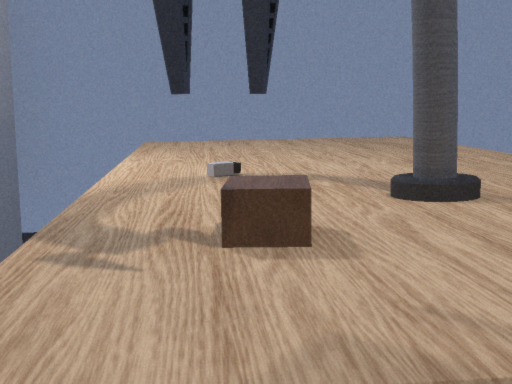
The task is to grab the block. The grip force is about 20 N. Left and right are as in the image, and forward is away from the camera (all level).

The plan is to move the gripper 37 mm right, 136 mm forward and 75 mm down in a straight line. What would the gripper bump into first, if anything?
The block
